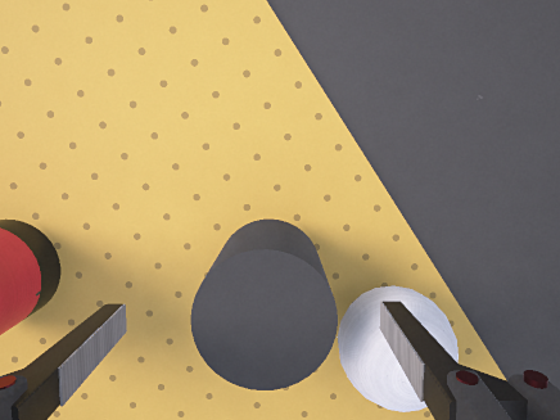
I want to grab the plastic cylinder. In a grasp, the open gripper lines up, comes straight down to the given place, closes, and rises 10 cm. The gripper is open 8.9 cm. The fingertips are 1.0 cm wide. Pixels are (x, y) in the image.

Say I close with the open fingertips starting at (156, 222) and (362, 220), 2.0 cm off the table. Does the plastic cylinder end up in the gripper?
No.
